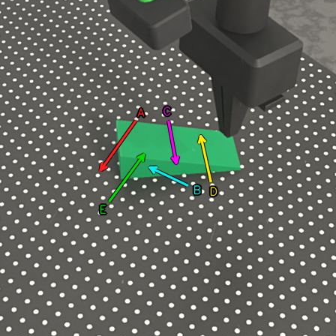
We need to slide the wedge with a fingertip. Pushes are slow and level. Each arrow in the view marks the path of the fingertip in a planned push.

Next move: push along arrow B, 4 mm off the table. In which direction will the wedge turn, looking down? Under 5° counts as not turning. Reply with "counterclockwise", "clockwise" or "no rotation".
clockwise
